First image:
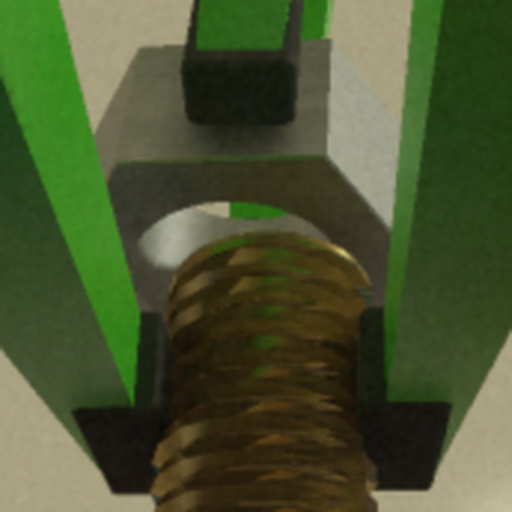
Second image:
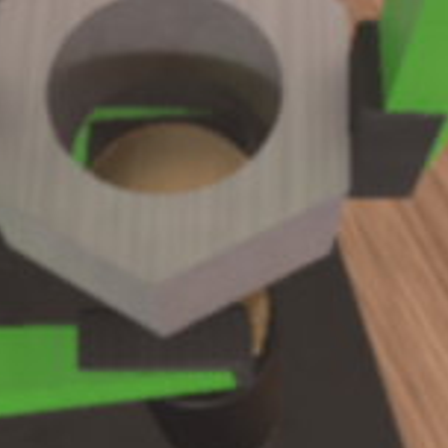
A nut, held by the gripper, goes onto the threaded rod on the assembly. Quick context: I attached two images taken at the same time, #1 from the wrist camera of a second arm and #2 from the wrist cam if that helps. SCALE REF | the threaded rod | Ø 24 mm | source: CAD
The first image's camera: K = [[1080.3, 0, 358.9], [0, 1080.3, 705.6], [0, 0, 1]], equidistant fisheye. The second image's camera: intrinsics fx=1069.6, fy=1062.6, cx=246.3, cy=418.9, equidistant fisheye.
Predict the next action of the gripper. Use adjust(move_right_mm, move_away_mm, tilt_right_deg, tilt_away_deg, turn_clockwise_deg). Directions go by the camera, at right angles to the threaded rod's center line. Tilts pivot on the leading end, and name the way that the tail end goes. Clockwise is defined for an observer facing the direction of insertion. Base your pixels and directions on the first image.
adjust(4.0, -1.0, -1, -2, 0)
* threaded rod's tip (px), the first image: [270, 289]
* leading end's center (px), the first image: [236, 274]
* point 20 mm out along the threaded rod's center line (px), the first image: [275, 165]
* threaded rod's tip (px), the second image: [168, 203]
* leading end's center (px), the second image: [172, 163]
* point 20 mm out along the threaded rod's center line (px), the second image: [151, 132]
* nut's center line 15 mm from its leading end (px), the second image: [166, 109]
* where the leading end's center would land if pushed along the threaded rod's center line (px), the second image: [174, 173]
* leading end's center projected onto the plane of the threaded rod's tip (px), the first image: [235, 293]
